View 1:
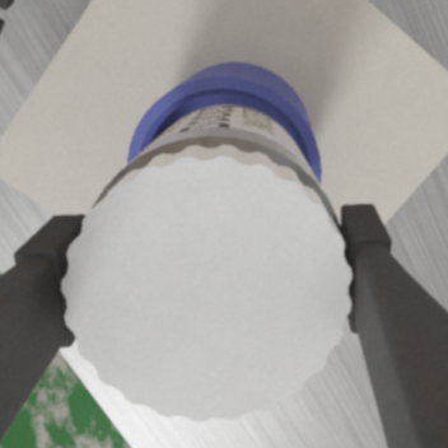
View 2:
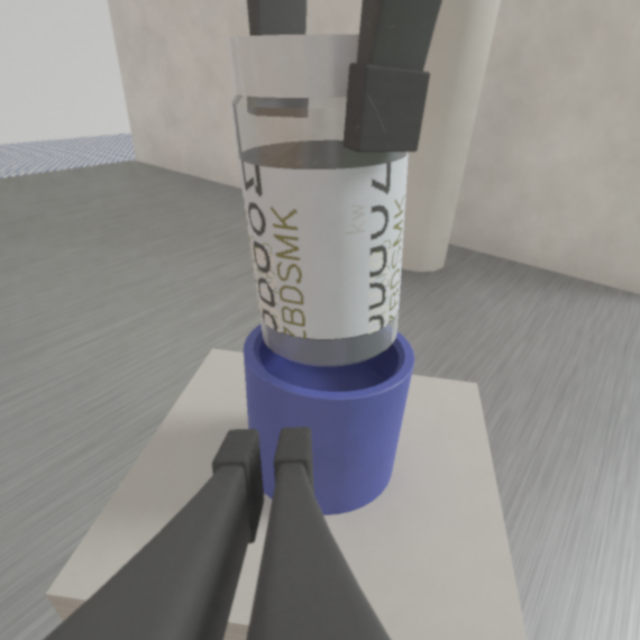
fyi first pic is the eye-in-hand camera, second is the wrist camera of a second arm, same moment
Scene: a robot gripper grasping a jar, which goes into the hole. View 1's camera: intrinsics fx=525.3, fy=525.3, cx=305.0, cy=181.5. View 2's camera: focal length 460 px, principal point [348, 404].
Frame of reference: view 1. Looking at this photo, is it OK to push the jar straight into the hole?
Not yet. Swing the jar's back end 5 degrees away from the viewer, pivoting on its leading end. Move the jar 1.6 mm to the left. Then push it straight in.
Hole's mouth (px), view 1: [225, 174]
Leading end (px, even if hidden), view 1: [228, 180]
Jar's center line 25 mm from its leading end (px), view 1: [225, 199]
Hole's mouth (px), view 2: [330, 347]
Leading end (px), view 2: [330, 333]
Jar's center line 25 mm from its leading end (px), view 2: [327, 271]
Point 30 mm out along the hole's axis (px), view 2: [335, 273]
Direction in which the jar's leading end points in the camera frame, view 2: [0.01, 0.79, 0.61]
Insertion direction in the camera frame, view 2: [-0.08, 0.79, 0.61]
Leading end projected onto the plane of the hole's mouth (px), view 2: [329, 344]
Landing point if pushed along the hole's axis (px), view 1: [229, 176]
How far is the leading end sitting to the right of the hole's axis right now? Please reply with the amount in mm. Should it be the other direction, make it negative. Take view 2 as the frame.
-0.3
